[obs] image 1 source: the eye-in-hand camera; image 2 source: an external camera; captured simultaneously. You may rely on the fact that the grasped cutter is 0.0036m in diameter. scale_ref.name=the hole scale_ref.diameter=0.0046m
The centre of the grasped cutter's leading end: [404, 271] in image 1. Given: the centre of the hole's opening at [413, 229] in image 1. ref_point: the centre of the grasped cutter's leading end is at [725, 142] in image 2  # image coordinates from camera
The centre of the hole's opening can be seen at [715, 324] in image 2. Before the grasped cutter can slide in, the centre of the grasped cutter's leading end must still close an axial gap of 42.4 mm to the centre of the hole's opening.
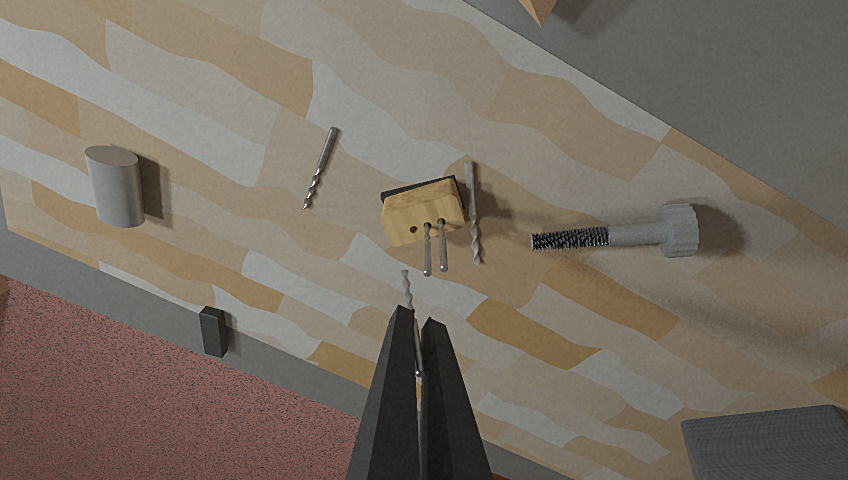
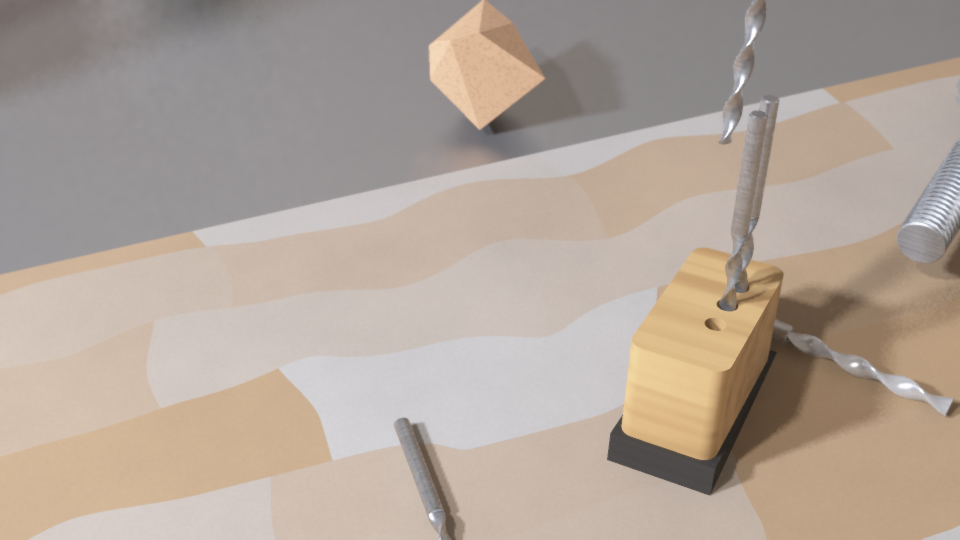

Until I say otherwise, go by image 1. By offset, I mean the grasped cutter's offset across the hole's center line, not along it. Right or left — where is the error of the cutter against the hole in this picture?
Left

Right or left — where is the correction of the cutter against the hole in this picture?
Right

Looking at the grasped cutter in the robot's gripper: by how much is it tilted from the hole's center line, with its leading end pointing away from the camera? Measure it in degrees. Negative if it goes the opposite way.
0
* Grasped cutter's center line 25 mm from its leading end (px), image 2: [756, 14]
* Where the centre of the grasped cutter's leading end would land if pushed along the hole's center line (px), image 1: [408, 225]
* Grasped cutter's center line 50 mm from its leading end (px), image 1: [417, 352]

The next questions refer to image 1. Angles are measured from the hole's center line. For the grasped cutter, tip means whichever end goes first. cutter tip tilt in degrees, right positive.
-8

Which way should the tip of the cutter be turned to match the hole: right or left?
Right
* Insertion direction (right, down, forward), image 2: [-0.03, 0.83, 0.55]
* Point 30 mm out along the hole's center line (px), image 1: [412, 260]
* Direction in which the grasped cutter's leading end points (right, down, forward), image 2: [-0.14, 0.87, 0.47]
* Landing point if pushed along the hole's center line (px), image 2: [697, 324]

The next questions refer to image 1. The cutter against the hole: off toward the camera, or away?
toward the camera

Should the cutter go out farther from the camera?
Yes

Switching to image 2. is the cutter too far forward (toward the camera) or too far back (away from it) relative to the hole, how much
too far forward, 1.2 mm
